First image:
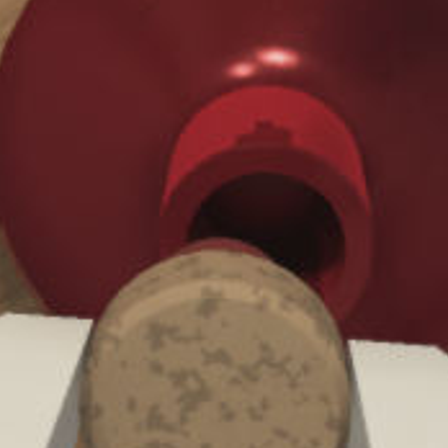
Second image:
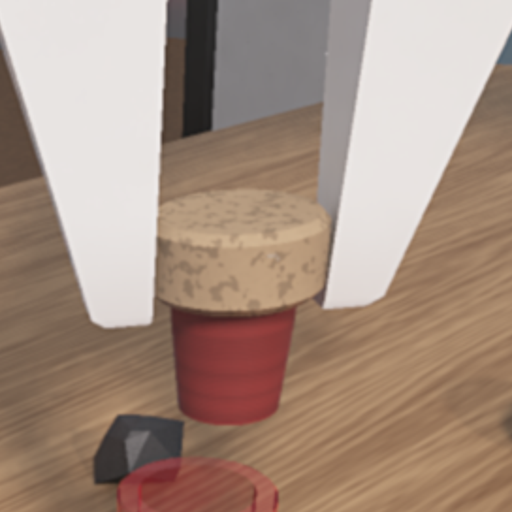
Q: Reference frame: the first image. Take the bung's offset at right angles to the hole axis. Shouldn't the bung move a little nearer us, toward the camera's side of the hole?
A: Yes
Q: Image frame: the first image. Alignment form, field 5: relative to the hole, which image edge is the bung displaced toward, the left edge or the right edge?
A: Left edge
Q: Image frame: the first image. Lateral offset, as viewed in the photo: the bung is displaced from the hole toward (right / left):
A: Left
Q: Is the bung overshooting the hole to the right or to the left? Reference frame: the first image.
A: left
